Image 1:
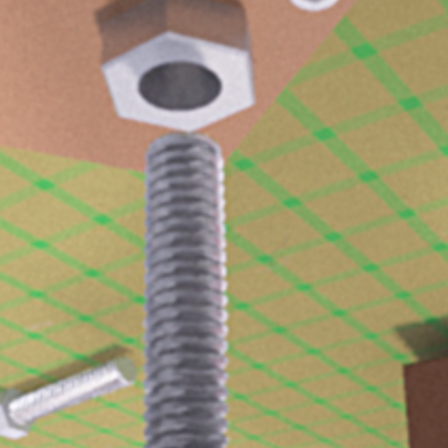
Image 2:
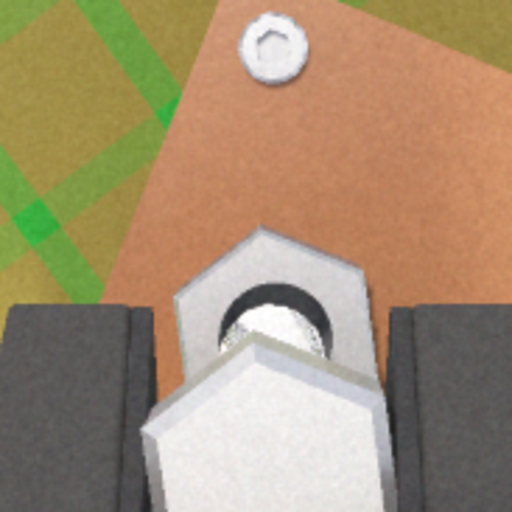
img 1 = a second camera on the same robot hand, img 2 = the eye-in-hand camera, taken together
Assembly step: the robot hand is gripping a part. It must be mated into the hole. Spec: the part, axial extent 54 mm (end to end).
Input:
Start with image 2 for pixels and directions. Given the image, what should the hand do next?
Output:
It's lined up and straight, so guide it straight in.
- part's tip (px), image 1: (183, 150)
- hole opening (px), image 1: (179, 87)
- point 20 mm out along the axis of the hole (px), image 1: (181, 251)
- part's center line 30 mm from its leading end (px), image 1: (185, 428)
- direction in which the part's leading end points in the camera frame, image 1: [0.00, -0.95, 0.33]
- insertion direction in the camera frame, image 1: [0.00, -0.95, 0.33]
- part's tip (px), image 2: (271, 355)
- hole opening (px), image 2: (275, 339)
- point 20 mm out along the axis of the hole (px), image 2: (276, 372)
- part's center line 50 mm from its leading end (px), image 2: (272, 471)
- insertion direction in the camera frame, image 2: [0.00, -0.14, 0.99]
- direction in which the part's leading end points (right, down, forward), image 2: [0.00, -0.14, 0.99]
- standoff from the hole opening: 8 mm
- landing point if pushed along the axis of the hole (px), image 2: (271, 343)
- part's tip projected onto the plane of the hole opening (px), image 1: (182, 85)
